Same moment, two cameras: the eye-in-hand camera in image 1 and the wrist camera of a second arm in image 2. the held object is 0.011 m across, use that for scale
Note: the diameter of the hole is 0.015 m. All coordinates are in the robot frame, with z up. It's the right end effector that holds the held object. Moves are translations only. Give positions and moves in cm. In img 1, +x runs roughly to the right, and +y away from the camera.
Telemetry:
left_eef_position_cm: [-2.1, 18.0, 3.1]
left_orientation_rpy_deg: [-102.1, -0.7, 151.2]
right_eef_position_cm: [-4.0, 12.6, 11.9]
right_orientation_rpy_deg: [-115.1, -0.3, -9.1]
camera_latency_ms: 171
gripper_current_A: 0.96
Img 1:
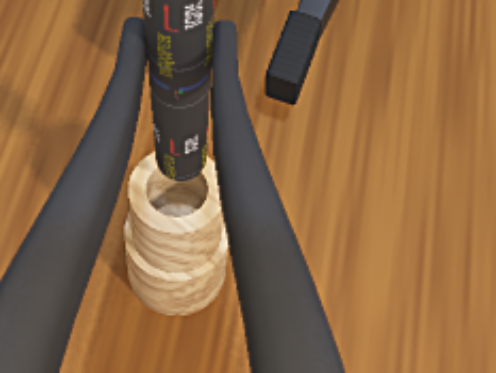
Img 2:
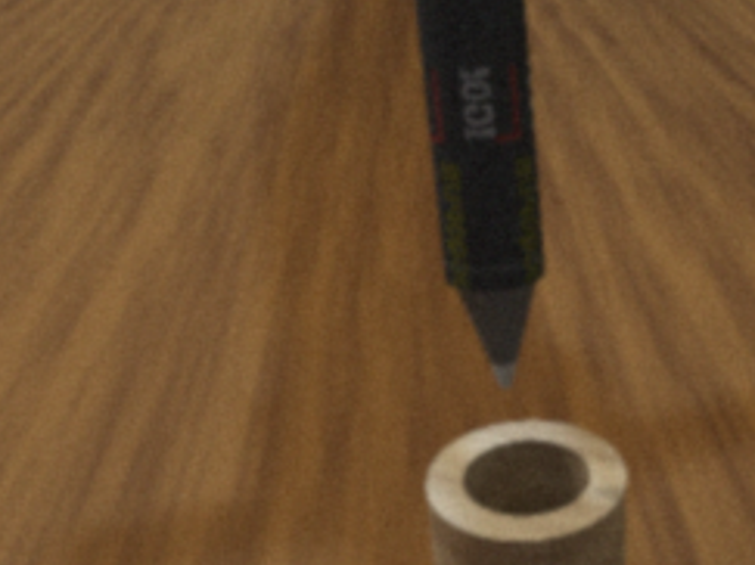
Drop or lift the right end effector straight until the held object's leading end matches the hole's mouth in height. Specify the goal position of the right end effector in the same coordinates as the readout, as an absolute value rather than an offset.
[-4.0, 12.6, 10.8]
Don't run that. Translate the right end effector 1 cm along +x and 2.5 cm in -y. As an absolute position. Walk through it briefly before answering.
Now at [-4.0, 12.6, 11.9]
Move by [1.0, -2.5, 0.0]
x: -4.0 + 1.0 = -3.0
y: 12.6 - 2.5 = 10.1
z: 11.9 + 0.0 = 11.9
Answer: [-3.0, 10.1, 11.9]
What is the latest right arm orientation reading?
[-115.1, -0.3, -9.1]
